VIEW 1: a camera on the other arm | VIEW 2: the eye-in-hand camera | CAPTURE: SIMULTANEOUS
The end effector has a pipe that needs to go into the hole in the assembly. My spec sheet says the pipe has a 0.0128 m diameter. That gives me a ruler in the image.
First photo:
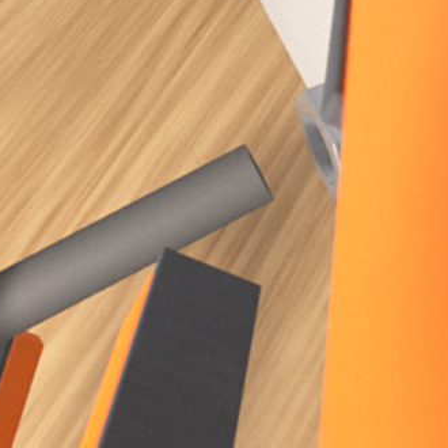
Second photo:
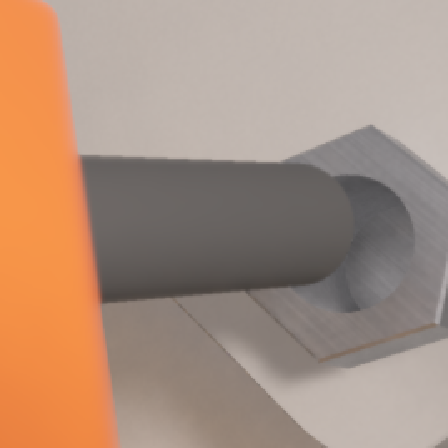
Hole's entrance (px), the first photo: (319, 148)
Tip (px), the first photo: (259, 171)
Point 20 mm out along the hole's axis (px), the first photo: (226, 185)
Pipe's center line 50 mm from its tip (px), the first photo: (31, 291)
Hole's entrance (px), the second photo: (344, 243)
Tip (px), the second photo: (297, 224)
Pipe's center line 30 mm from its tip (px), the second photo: (123, 228)
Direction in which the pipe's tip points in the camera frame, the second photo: [0.71, 0.00, 0.70]
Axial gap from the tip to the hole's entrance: 13.1 mm
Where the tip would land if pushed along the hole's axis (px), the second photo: (342, 242)
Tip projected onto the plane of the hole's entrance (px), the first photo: (318, 148)

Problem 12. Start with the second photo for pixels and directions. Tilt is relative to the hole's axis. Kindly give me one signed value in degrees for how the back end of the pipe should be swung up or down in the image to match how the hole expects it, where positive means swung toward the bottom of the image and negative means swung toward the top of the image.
-11°

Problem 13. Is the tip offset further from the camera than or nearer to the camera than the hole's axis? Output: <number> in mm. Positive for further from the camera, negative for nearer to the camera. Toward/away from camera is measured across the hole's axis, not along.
0.2

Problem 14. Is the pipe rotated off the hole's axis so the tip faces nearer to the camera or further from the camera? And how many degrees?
Nearer, 4°

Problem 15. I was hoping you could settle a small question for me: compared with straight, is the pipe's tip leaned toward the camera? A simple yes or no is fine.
Yes
